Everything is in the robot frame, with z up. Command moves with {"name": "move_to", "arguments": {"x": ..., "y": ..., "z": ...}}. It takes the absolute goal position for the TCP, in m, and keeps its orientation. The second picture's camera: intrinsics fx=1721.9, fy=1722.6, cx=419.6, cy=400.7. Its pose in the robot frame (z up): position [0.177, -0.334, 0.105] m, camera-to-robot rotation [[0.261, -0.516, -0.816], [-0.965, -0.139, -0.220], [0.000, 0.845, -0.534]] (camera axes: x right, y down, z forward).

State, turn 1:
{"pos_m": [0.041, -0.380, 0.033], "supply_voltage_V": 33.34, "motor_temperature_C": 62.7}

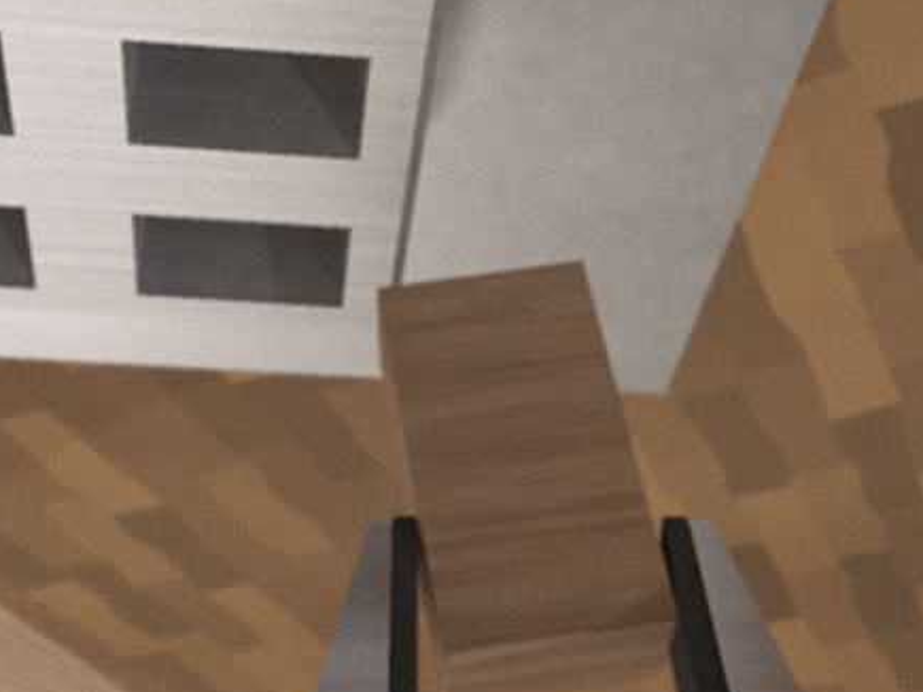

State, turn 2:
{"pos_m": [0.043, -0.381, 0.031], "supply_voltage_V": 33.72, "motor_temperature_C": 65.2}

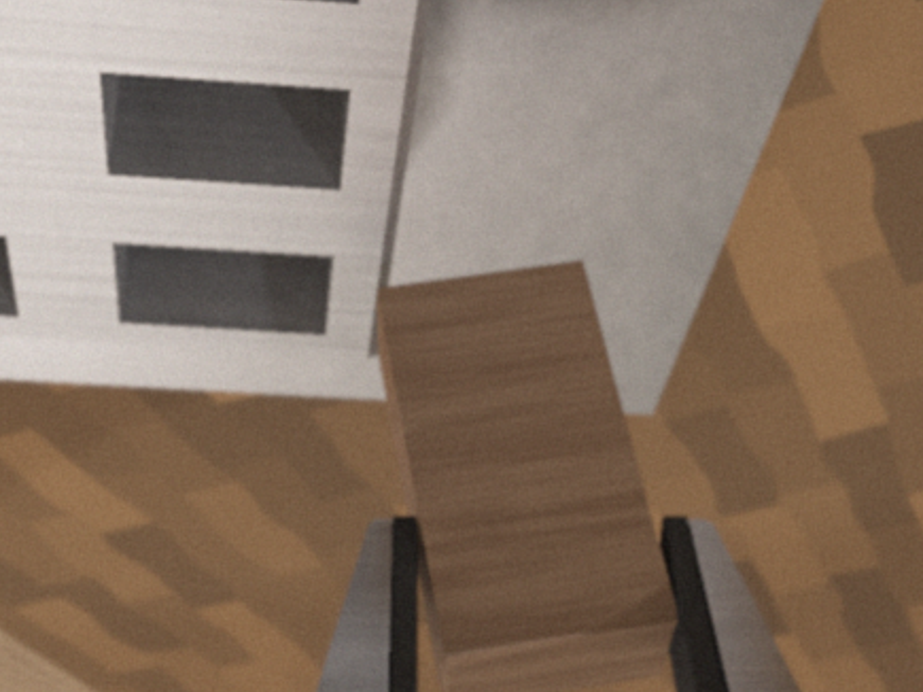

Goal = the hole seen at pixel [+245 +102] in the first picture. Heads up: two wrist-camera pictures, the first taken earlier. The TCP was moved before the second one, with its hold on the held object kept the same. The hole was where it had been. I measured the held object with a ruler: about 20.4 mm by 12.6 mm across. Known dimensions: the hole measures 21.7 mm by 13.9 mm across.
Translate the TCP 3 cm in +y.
{"name": "move_to", "arguments": {"x": 0.043, "y": -0.351, "z": 0.031}}
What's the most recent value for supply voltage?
33.72 V
